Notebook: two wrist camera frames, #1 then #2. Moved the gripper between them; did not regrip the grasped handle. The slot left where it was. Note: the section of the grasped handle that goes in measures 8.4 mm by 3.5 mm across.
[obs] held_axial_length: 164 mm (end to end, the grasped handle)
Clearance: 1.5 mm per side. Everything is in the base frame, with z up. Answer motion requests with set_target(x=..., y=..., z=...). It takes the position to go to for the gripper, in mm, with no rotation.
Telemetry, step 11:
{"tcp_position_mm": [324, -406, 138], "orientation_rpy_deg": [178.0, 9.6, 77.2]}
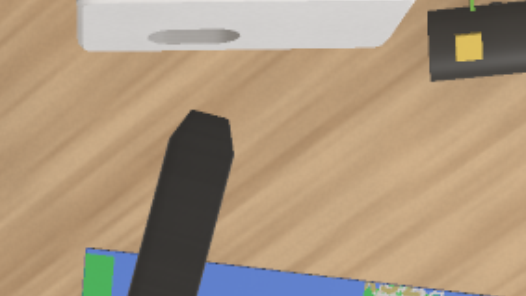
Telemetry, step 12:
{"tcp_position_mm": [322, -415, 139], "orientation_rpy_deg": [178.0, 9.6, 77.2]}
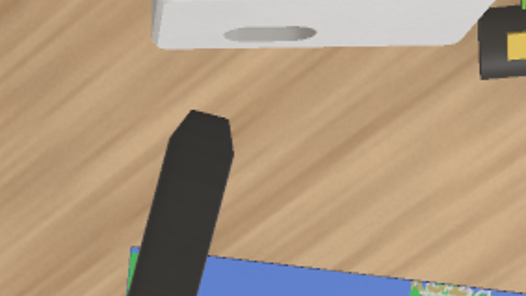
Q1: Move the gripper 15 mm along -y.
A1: set_target(x=322, y=-430, z=139)
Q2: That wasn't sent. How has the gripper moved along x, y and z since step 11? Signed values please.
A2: [-2, -9, 1]
